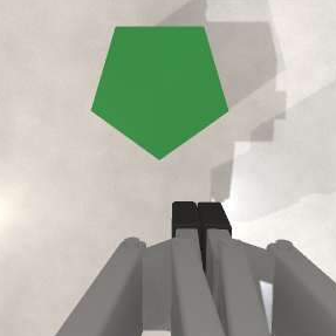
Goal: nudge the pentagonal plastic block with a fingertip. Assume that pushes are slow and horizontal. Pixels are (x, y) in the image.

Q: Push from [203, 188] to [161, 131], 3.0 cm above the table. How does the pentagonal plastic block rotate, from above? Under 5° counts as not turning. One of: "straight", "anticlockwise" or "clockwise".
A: clockwise
